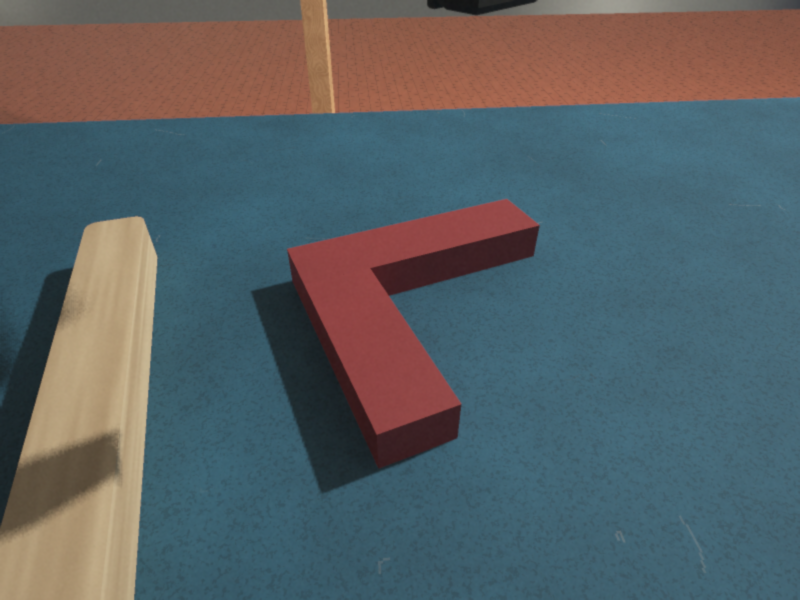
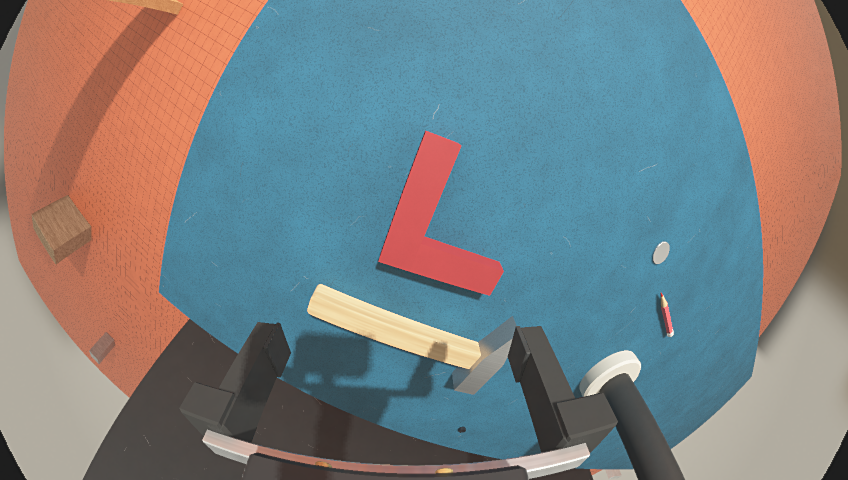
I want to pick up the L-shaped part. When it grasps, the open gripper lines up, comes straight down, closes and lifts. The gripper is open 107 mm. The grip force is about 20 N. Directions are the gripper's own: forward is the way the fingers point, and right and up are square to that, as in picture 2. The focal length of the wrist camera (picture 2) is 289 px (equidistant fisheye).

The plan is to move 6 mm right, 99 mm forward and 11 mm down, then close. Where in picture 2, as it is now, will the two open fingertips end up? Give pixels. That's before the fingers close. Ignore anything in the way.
(344, 259) and (482, 260)

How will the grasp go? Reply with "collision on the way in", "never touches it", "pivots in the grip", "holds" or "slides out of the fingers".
collision on the way in

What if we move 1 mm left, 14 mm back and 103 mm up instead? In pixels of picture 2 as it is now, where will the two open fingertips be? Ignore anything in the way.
(213, 109) and (567, 98)

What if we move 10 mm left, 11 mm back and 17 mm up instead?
(248, 323) and (502, 331)
